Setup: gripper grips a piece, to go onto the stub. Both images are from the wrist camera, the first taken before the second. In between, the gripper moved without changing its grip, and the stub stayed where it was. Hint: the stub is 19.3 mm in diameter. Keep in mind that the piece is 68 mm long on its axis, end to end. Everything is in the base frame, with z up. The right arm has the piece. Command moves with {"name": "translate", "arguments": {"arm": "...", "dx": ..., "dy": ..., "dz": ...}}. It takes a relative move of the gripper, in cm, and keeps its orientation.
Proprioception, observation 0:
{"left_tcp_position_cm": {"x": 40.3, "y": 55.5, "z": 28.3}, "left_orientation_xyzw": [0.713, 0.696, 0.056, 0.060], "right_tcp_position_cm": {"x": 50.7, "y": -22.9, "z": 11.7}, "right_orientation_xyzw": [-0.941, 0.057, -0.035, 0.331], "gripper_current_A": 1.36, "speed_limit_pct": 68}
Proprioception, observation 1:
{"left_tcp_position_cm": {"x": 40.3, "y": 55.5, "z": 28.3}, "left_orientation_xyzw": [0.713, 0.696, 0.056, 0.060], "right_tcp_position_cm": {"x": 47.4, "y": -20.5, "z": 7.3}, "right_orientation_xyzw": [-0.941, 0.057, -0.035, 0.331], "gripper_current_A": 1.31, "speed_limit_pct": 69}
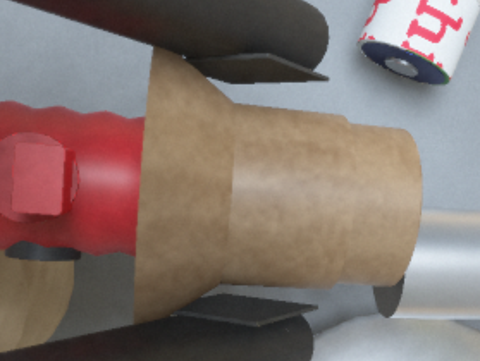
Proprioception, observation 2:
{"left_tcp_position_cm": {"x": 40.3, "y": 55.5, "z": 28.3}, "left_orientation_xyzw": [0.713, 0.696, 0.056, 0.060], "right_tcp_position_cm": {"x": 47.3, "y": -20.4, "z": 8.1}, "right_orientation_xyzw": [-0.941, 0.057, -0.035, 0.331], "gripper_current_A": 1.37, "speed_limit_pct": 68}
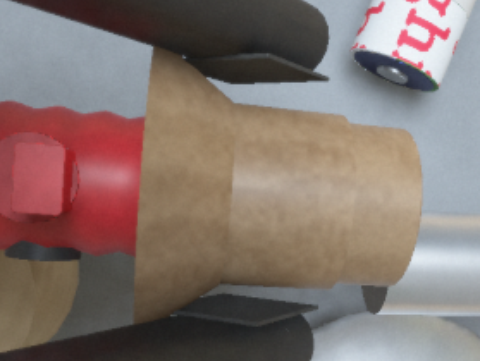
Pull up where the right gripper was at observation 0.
{"x": 50.7, "y": -22.9, "z": 11.7}
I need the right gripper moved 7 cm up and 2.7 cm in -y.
{"name": "translate", "arguments": {"arm": "right", "dx": 0.0, "dy": -2.7, "dz": 7.0}}
